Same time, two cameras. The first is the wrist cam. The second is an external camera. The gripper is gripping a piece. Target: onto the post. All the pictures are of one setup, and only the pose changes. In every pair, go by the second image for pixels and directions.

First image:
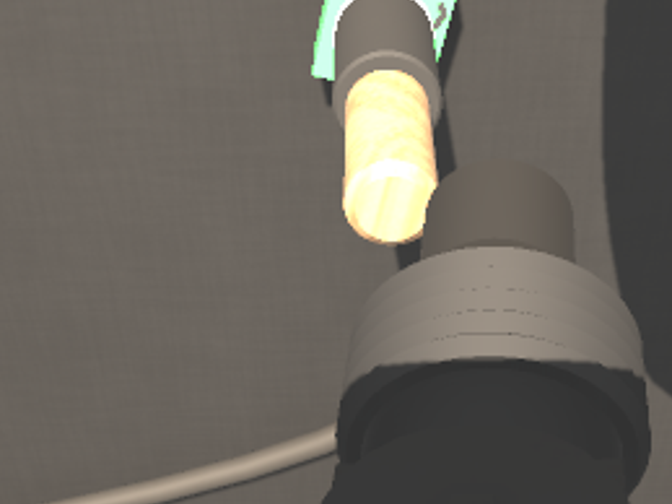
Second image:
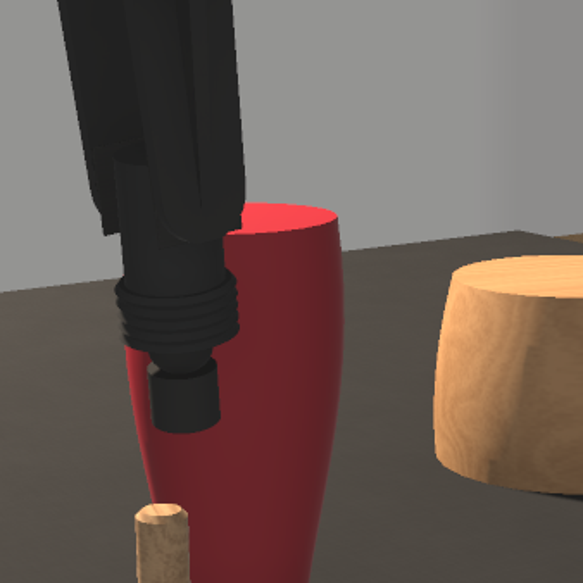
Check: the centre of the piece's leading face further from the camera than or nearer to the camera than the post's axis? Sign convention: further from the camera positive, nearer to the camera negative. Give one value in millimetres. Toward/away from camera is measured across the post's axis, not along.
13.3
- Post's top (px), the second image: (161, 509)
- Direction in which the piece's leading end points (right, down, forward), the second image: [0.08, 0.93, 0.36]

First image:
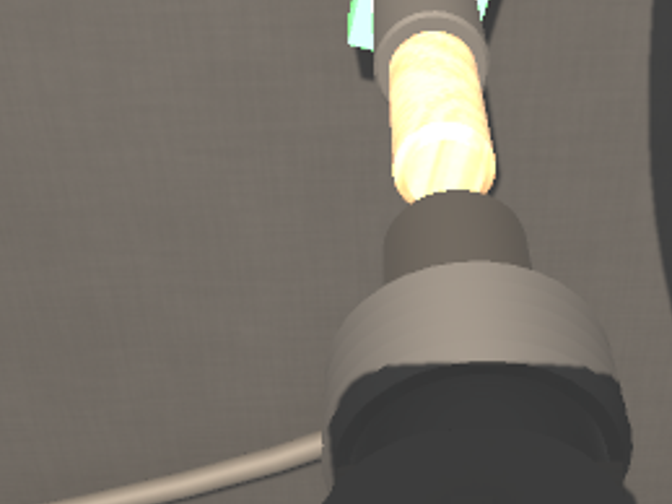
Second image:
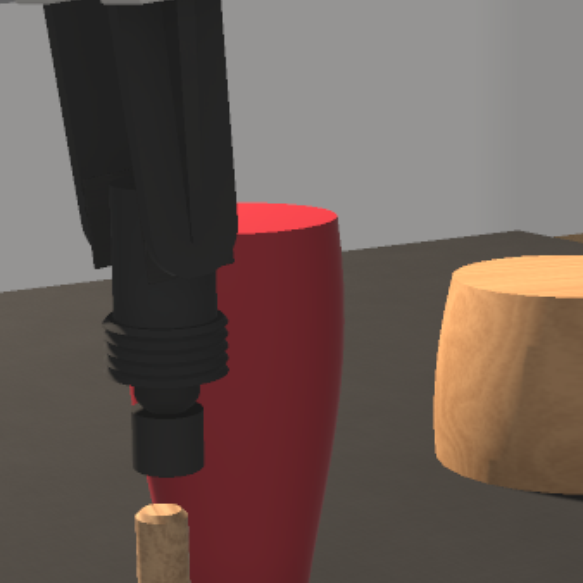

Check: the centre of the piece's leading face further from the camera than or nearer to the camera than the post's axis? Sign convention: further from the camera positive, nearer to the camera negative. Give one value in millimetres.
-3.2
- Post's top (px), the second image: (161, 509)
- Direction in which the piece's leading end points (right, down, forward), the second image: [0.02, 0.97, 0.25]

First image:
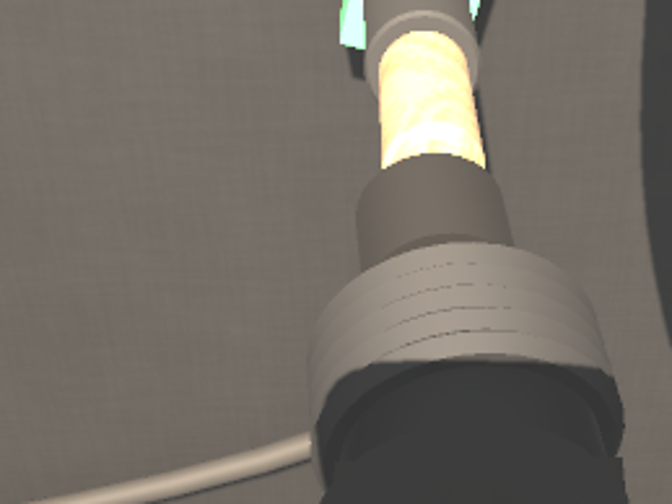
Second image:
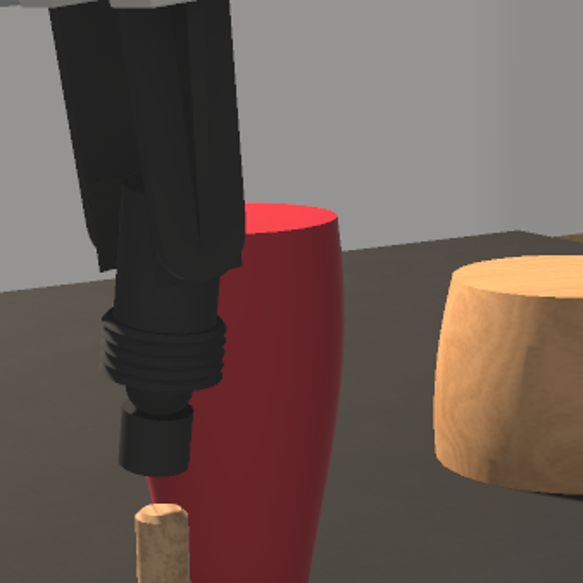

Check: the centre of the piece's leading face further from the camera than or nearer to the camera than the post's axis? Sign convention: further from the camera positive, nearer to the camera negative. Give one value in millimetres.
0.6
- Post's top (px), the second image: (161, 509)
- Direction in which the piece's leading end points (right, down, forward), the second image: [-0.07, 0.95, 0.30]

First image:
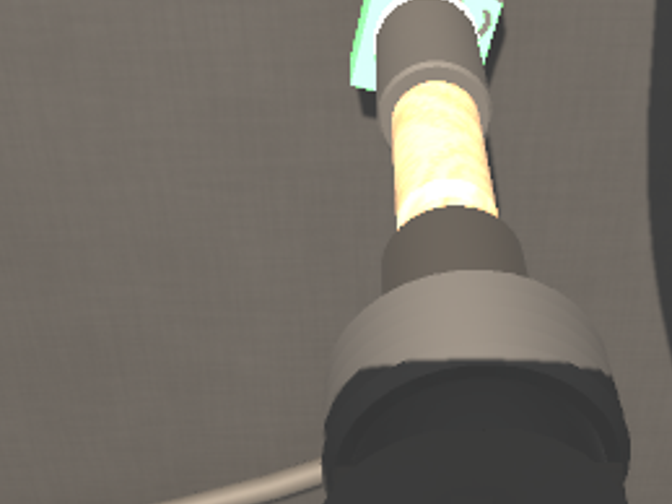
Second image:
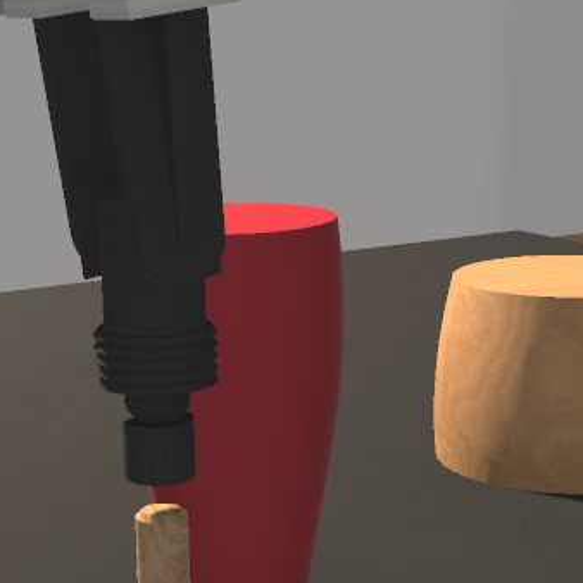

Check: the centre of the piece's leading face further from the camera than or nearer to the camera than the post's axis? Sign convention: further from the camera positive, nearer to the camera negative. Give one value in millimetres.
0.0
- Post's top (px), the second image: (161, 509)
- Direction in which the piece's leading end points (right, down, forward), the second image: [0.03, 0.98, 0.22]

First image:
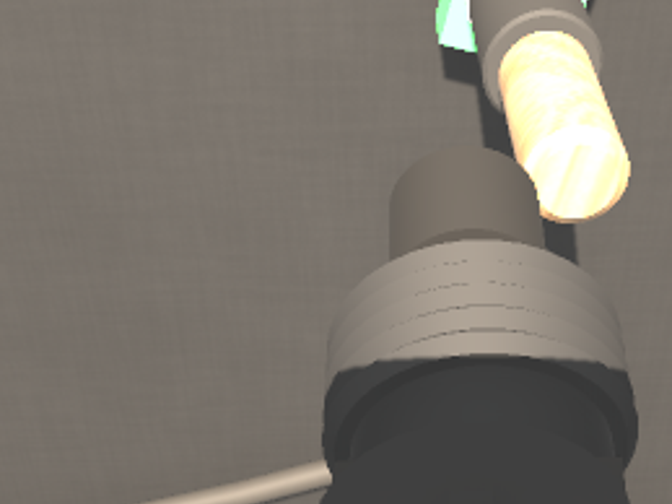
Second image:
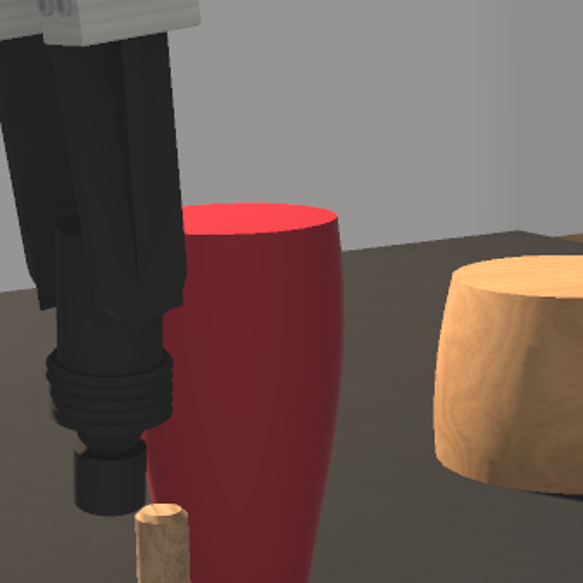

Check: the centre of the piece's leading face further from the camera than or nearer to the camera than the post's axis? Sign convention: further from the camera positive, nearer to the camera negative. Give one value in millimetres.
-6.2
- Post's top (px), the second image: (161, 509)
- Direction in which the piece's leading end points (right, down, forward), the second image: [-0.01, 0.94, 0.35]
